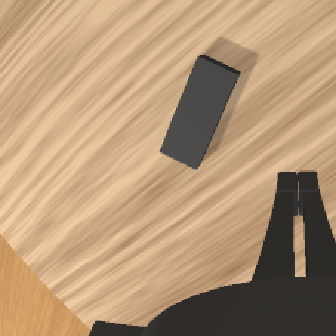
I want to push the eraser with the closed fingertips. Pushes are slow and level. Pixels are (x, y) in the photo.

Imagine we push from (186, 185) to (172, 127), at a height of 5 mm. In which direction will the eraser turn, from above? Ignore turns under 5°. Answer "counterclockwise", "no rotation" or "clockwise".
clockwise
